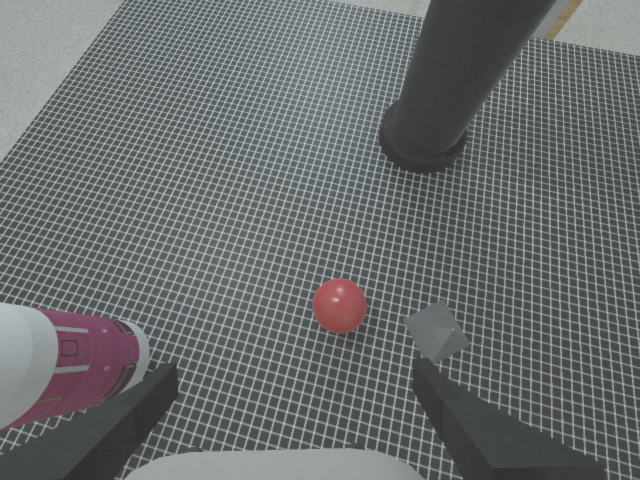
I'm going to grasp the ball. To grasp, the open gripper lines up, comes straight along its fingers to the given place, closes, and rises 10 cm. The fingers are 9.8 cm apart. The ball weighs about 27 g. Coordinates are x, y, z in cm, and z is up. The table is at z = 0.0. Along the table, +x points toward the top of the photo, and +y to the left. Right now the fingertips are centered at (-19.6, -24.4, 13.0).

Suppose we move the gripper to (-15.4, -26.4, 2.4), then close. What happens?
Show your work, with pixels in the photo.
Open fingertips: (271, 308) and (392, 306)
Their height above the table: 2.4 cm
Way in: clear.
The fingers overlap it by 2.0 cm from their tips.
Width at the pads: 4.3 cm
Once gripped, the pads press on it about 10° from head-on.
Weight: about 27 g
Center of mass: (339, 305)
The pads can hold that.
Answer: It's held firmly, and lifts cleanly.

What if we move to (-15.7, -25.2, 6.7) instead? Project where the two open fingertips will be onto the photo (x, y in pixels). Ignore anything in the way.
(242, 304) and (389, 301)

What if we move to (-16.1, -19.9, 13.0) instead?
(92, 294) and (306, 290)

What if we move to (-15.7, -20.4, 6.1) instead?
(174, 306) and (318, 303)

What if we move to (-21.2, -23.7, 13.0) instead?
(153, 421) and (398, 415)
